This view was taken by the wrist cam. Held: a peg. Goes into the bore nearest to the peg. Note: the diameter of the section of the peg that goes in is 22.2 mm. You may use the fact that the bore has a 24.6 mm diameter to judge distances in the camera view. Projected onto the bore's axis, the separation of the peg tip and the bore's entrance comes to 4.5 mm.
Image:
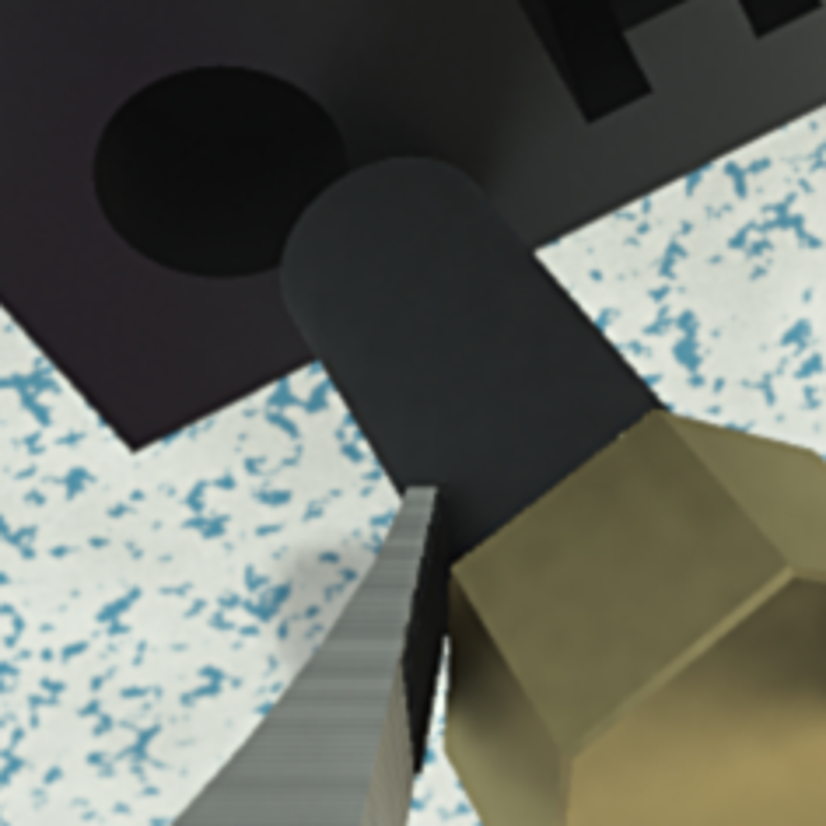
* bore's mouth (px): (223, 175)
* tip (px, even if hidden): (382, 244)
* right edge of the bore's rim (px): (349, 172)
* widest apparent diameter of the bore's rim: 256 px
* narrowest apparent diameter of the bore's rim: 211 px
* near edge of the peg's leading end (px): (382, 167)
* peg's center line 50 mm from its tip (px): (617, 570)
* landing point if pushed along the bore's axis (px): (379, 221)

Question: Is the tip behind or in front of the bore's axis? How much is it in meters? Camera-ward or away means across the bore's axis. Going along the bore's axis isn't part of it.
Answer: behind, 0.006 m

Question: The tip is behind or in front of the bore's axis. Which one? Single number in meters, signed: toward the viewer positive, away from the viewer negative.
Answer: -0.006
